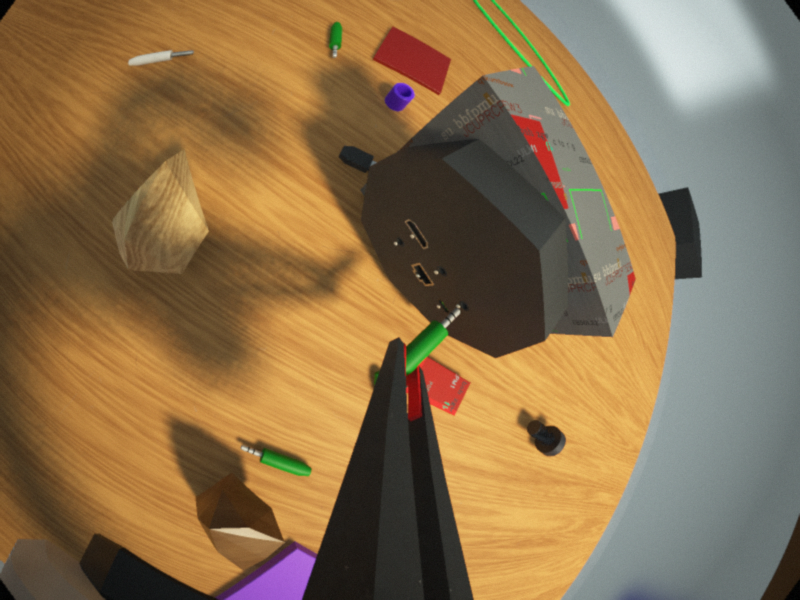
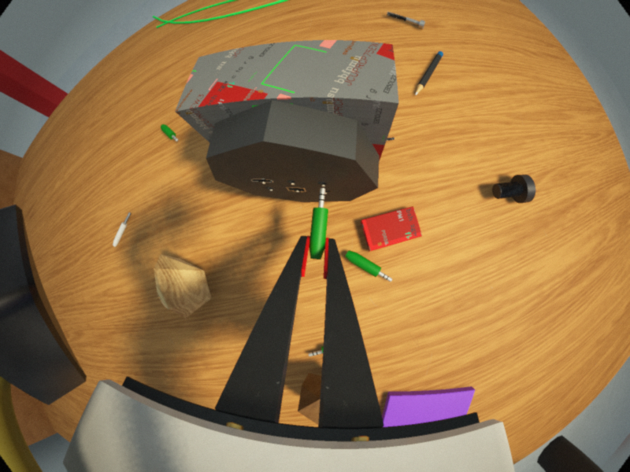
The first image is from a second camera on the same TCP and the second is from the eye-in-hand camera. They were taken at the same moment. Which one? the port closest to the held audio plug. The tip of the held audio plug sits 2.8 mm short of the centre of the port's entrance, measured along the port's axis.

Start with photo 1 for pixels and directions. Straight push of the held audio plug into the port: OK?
No. Move the held audio plug 0.9 mm right and 2.2 mm toward the camera. Then push it straight in.
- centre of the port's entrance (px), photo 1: (464, 306)
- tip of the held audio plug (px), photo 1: (458, 309)
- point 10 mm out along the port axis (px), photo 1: (451, 319)
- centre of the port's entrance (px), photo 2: (322, 183)
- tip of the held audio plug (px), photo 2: (322, 188)
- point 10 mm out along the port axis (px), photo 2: (321, 197)
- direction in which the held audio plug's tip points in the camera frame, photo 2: [0.10, -0.99, 0.09]
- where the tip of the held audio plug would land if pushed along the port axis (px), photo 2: (323, 184)
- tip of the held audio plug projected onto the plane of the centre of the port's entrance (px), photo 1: (461, 306)
